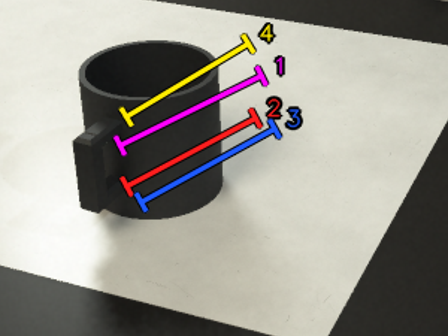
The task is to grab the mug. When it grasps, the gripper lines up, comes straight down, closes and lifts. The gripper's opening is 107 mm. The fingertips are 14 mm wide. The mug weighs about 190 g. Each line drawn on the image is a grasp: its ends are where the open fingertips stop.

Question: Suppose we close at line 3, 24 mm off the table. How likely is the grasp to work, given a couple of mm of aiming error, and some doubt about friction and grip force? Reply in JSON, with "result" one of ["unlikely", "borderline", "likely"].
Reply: {"result": "unlikely"}
